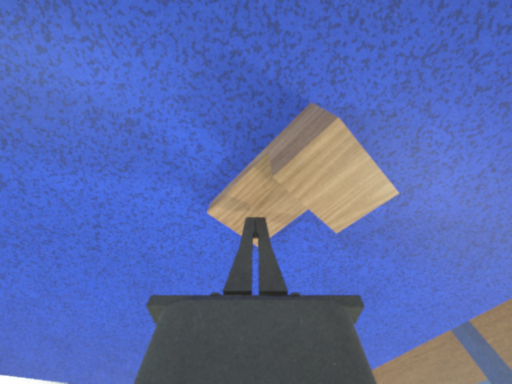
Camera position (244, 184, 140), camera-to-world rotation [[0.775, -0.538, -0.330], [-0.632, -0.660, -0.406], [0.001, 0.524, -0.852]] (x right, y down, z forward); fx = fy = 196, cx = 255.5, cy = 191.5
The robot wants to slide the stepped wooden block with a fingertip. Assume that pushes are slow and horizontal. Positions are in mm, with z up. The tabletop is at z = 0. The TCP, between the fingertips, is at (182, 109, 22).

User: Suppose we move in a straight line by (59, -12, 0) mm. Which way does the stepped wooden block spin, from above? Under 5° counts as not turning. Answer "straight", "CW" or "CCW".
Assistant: CCW
